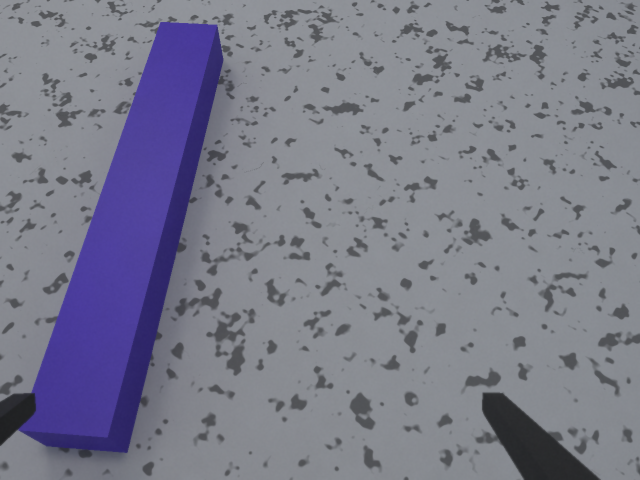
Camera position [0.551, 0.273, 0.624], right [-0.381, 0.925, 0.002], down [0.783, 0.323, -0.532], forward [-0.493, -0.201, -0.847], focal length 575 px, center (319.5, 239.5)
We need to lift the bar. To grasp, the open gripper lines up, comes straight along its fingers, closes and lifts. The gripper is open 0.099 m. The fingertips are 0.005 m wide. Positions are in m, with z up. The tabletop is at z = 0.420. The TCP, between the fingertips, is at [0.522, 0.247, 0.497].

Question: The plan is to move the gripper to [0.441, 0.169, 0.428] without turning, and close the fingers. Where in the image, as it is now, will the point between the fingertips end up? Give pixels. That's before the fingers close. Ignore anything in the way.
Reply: [189, 201]

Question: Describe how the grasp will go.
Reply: It's held firmly, and lifts cleanly.
